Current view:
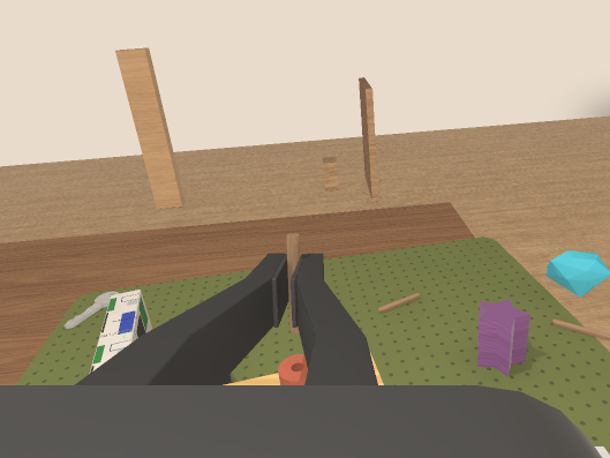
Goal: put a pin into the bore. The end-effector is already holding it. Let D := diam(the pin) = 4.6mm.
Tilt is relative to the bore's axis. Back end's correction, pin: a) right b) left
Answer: b

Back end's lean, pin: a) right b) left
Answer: a

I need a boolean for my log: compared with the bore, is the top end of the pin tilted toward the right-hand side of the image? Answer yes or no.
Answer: yes

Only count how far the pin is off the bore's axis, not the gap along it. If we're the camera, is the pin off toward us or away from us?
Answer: toward us

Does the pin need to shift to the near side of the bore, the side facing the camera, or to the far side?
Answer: far

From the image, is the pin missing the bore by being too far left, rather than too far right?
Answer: No

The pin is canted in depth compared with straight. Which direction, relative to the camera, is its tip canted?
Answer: Toward the camera
